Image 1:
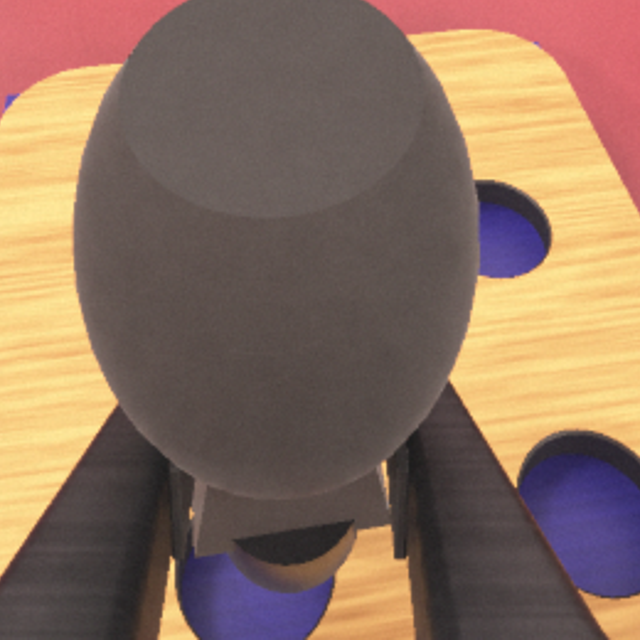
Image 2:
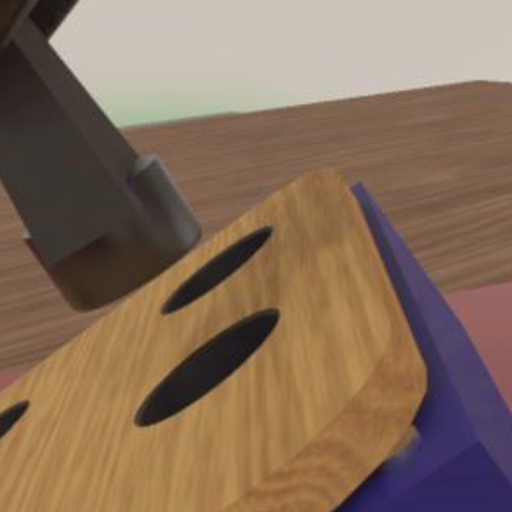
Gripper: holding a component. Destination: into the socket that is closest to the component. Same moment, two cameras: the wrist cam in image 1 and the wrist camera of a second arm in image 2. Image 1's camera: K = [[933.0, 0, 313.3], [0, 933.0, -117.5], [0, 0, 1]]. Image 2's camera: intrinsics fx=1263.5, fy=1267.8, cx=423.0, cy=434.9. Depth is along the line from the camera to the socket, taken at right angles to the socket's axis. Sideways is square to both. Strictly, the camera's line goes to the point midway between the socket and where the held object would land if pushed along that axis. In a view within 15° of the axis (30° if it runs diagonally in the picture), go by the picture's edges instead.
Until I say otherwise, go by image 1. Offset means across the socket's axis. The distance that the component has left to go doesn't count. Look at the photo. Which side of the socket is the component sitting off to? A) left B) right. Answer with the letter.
B
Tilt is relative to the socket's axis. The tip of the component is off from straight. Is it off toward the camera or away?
away
